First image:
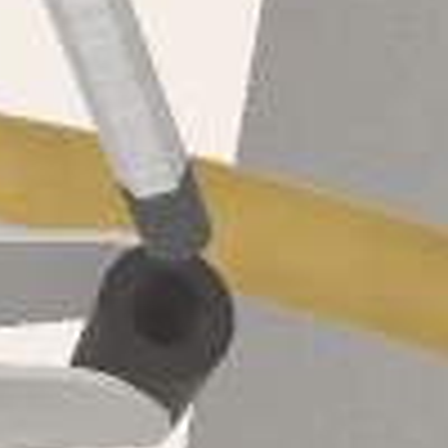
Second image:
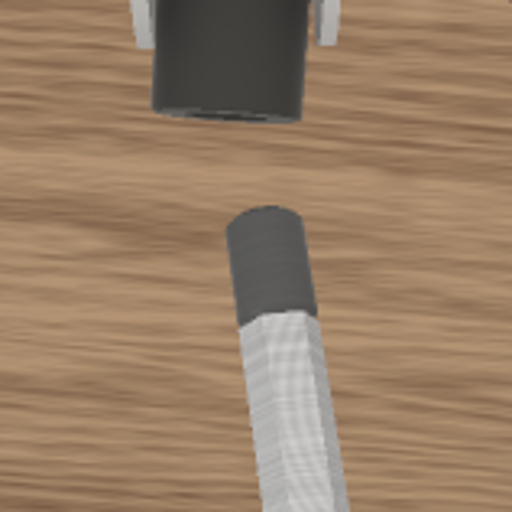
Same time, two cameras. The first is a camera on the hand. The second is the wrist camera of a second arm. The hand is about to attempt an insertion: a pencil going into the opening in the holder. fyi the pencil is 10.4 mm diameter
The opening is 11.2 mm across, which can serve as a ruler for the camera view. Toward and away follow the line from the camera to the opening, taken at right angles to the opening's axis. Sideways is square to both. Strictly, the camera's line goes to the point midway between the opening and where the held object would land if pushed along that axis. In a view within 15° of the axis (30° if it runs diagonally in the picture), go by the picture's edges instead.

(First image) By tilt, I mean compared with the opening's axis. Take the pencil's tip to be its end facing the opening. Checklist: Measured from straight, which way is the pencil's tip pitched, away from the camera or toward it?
The tip is pitched 5° toward the camera.
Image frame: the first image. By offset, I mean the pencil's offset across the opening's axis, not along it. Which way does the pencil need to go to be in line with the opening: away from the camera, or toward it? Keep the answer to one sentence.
It needs to go toward the camera.
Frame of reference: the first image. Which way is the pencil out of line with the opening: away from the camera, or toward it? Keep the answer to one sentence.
It is out of line away from the camera.
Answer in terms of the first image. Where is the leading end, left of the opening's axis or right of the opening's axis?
Left
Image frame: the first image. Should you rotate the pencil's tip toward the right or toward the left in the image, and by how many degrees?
Toward the left, 29°
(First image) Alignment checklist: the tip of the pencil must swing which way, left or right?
left
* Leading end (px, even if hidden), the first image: (178, 236)
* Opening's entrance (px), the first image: (167, 309)
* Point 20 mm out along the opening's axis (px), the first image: (192, 261)
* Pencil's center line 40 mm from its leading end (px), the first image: (102, 40)
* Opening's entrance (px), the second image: (226, 117)
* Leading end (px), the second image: (263, 220)
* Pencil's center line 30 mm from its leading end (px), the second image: (296, 442)
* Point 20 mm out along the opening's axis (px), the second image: (217, 269)
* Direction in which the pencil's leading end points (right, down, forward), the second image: [-0.13, -0.93, 0.33]
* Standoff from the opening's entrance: 1.31 cm
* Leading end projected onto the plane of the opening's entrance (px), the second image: (269, 118)
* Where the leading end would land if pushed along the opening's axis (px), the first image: (162, 268)
